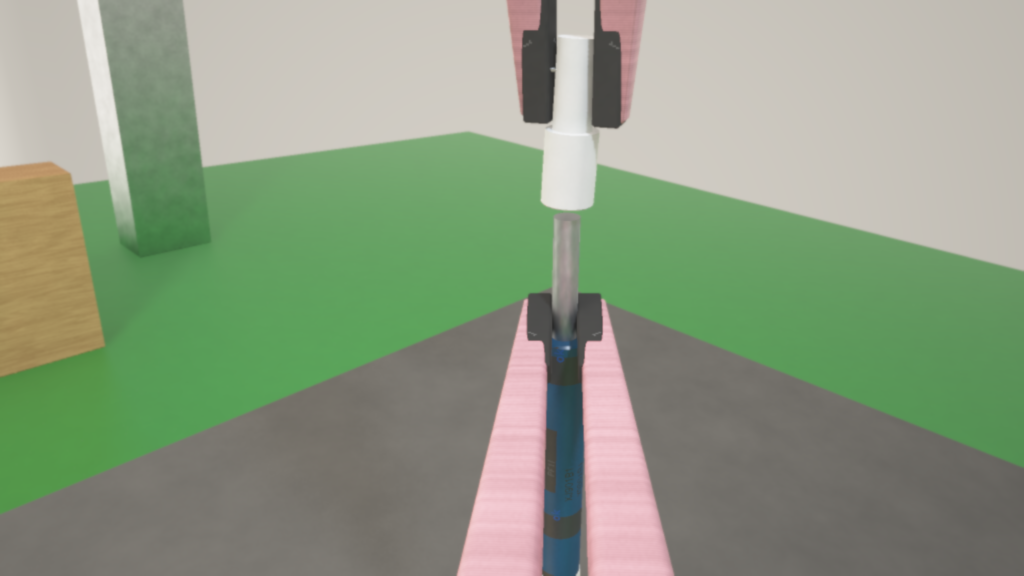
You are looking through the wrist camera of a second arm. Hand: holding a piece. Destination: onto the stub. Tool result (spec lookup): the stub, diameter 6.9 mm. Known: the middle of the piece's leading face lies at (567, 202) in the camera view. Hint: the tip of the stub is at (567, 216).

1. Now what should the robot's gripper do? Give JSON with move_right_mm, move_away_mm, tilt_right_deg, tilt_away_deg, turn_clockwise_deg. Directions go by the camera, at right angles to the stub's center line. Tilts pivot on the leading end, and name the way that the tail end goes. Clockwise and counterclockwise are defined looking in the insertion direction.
{"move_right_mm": 0.1, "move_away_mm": 0.3, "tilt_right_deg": -3, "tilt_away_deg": 1, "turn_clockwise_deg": 0}
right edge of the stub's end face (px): (580, 216)
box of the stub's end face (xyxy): [553, 212, 580, 220]
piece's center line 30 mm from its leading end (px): (576, 79)
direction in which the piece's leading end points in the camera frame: [-0.04, 0.91, 0.42]
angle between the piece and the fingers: 4.2°
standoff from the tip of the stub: 3.8 mm
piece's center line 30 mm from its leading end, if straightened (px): (570, 78)
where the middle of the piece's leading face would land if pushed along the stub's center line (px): (566, 216)
